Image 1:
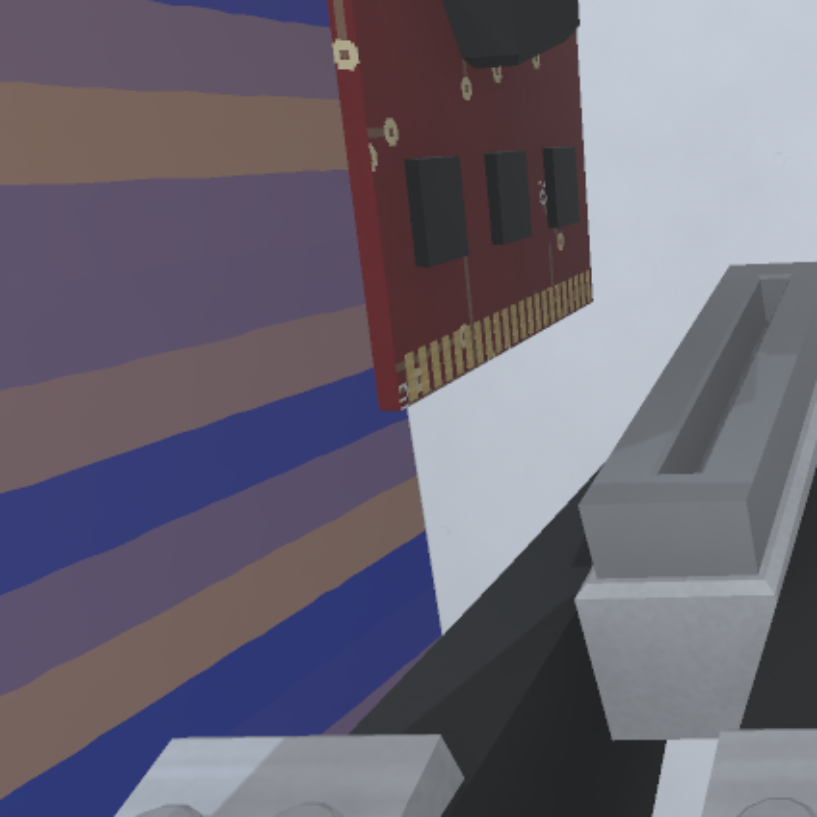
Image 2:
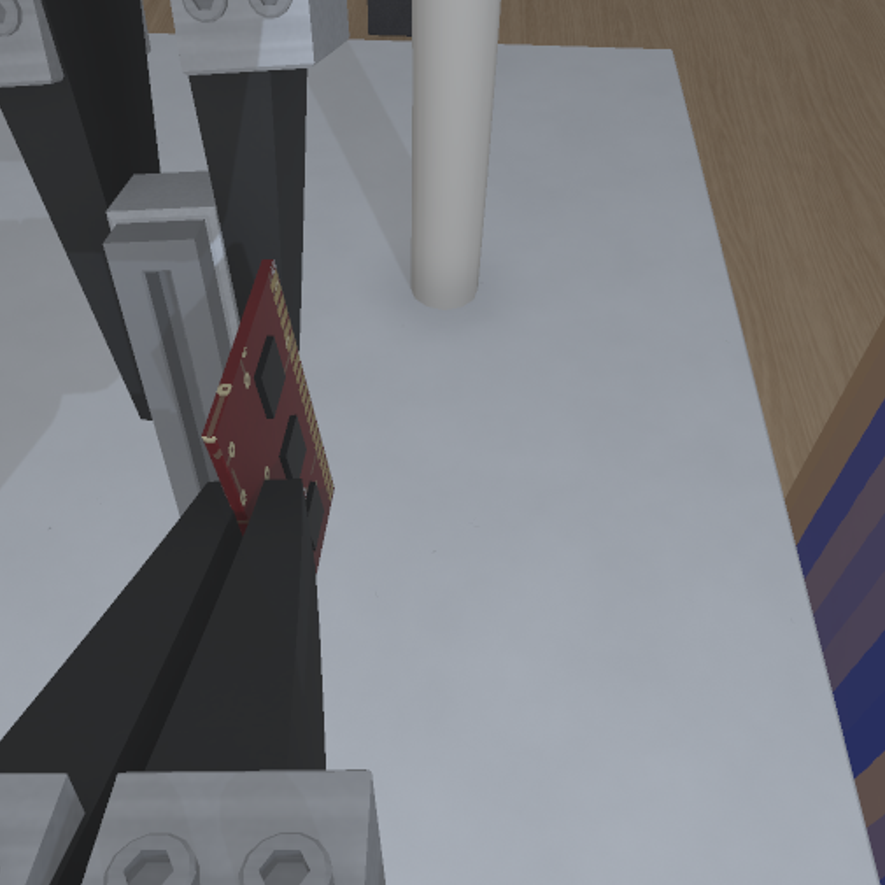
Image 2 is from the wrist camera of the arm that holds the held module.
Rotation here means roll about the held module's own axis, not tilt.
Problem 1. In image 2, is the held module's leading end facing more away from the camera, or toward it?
away
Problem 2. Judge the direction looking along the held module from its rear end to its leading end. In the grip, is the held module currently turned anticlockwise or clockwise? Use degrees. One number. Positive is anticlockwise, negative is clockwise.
3
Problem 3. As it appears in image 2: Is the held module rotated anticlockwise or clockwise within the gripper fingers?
anticlockwise
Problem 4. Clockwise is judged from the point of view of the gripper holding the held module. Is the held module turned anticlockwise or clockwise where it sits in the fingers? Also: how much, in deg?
anticlockwise, 3°
